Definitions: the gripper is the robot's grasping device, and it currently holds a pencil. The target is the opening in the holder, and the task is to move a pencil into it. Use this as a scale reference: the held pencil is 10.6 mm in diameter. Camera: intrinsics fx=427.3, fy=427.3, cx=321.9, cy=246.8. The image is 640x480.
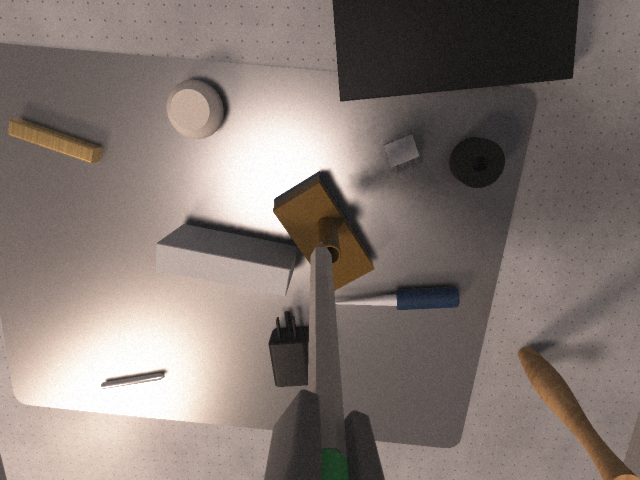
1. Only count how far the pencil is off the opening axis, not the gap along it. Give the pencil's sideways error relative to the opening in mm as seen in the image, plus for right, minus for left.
-4.5 mm
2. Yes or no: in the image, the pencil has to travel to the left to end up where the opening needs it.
No
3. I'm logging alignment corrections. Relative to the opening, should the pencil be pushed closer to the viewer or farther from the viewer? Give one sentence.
It should be pushed farther from the viewer.
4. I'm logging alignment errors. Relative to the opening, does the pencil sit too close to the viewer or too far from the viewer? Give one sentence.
It sits too close to the viewer.
